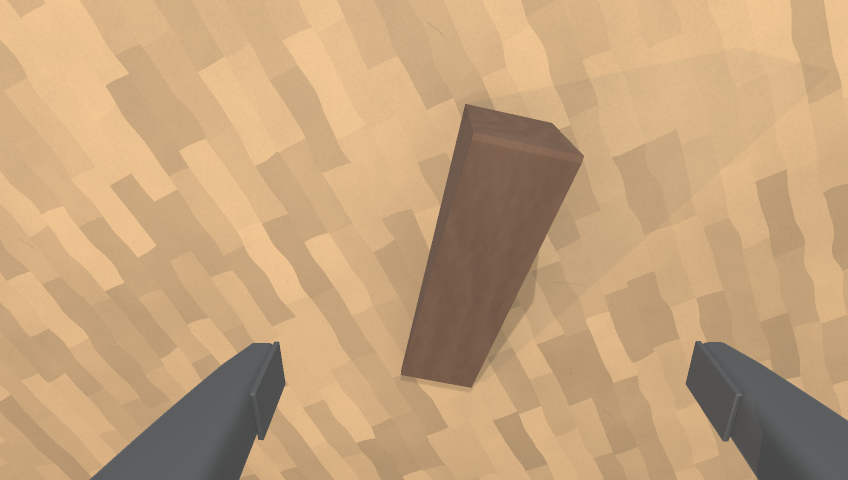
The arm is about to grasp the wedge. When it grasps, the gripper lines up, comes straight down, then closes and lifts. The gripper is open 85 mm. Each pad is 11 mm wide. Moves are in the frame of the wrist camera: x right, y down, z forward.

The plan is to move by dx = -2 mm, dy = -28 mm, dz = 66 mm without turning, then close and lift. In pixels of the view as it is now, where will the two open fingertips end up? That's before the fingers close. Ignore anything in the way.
[327, 233] and [582, 231]

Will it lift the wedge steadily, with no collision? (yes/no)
yes

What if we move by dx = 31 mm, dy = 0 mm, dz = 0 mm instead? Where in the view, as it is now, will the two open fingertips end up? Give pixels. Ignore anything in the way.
[427, 362] and [837, 362]

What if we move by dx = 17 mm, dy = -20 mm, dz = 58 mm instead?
[385, 259] and [652, 257]
